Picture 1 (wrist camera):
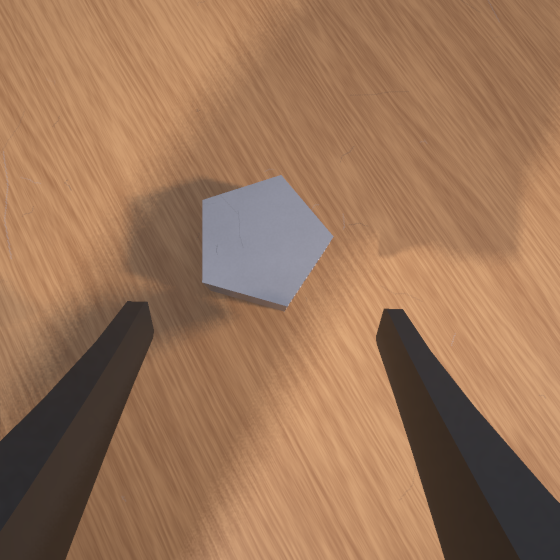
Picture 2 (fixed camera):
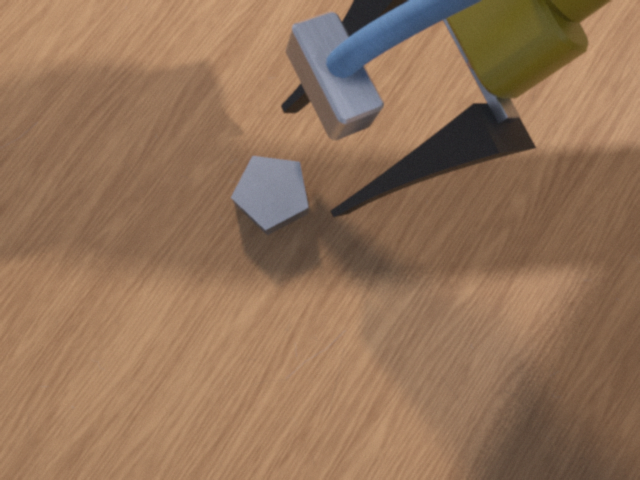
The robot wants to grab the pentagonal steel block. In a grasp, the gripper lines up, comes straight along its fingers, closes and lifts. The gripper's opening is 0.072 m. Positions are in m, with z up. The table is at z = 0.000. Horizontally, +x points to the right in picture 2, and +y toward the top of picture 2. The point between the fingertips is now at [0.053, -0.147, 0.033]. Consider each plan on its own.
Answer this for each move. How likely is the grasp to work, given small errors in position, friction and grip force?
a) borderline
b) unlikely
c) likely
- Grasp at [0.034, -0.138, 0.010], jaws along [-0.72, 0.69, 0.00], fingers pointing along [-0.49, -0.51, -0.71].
b
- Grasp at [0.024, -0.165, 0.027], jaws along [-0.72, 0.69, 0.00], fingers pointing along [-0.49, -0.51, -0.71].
b
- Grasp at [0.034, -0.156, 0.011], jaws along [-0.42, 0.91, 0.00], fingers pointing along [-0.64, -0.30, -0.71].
c
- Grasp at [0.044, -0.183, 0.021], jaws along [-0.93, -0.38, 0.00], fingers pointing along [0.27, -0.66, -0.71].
b
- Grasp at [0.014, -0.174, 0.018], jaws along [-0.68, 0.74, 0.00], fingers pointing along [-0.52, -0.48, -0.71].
a
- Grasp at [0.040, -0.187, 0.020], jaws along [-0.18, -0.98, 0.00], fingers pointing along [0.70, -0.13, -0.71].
b
